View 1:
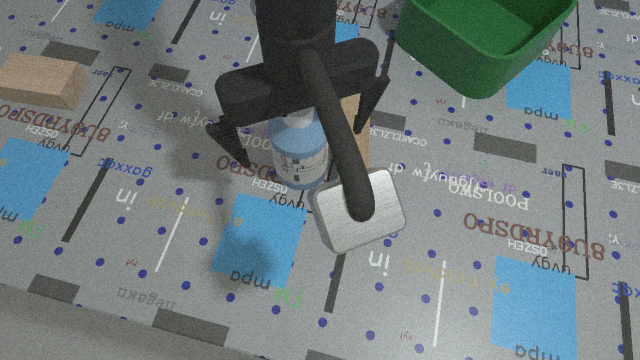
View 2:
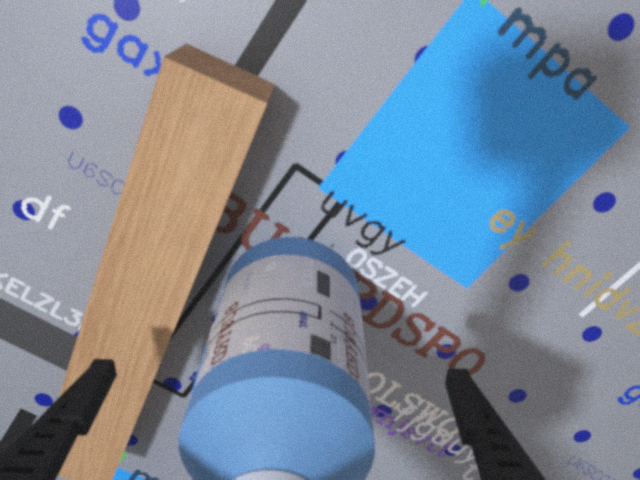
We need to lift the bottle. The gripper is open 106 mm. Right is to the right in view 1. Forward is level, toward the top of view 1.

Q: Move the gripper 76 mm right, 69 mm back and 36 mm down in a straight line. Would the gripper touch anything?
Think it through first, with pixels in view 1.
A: Path of the gripper's tip: (303, 147) to (380, 227)
Height above the table: 59 mm to 23 mm
Nothing is in the way.
Answer: No.
